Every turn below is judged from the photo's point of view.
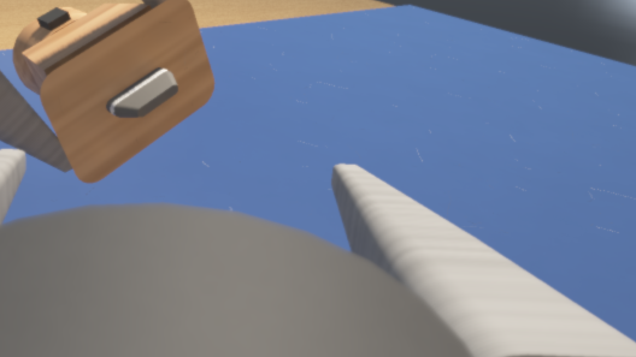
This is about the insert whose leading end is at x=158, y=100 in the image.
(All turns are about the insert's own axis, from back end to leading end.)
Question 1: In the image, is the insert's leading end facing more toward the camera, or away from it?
Toward

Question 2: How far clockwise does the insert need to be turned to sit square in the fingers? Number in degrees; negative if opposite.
-12
